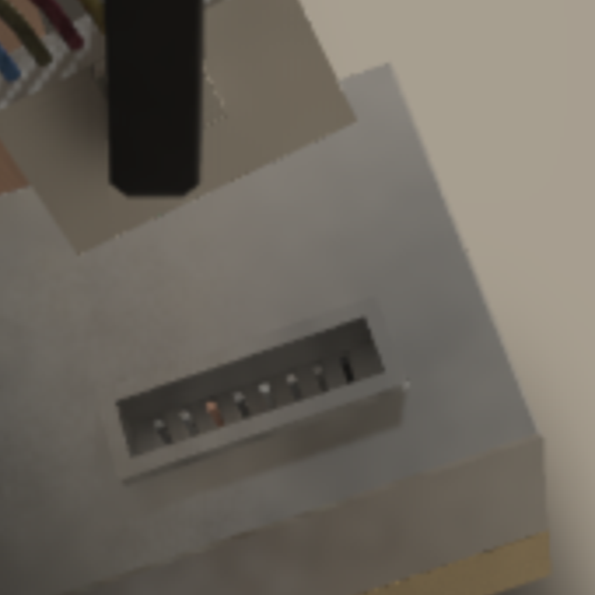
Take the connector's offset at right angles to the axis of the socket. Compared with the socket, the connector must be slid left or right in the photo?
Left
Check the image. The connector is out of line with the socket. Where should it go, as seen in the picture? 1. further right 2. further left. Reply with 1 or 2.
2
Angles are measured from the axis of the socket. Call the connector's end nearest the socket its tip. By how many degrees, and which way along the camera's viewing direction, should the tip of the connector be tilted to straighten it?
21° away from the camera
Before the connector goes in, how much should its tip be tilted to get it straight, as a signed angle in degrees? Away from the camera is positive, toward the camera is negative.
+21°
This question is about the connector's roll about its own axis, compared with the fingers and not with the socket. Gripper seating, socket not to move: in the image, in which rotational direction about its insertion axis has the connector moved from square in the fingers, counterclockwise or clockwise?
Counterclockwise
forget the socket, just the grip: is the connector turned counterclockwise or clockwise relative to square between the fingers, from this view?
counterclockwise
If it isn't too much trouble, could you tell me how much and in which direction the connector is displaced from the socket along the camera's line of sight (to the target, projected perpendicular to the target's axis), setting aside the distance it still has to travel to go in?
5 mm away from the camera
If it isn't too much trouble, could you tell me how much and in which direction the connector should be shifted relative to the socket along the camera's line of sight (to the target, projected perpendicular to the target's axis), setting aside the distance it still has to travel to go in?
5 mm toward the camera
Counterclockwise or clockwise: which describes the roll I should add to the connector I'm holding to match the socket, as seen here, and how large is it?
Clockwise, 3°.
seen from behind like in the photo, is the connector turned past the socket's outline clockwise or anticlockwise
anticlockwise
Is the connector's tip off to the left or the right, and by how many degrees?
The right, 6°
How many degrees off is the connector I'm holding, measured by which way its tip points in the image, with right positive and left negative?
6°
